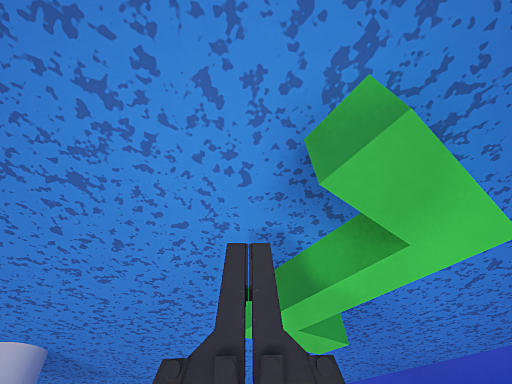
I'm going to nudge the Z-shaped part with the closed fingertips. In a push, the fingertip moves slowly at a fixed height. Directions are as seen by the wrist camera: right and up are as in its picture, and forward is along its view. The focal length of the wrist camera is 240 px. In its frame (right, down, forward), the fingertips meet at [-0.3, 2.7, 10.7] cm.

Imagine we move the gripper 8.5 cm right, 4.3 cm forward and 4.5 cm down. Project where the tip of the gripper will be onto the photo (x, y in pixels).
[386, 307]

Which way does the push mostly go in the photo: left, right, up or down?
right

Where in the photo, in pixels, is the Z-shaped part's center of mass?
[333, 274]

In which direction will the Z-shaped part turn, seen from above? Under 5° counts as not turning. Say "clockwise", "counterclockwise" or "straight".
straight

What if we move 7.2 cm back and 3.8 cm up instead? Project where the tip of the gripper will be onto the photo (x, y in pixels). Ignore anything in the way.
[233, 118]

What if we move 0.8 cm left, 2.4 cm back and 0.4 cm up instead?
[222, 260]

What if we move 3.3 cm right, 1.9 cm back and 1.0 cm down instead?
[338, 294]

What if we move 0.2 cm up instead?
[248, 248]
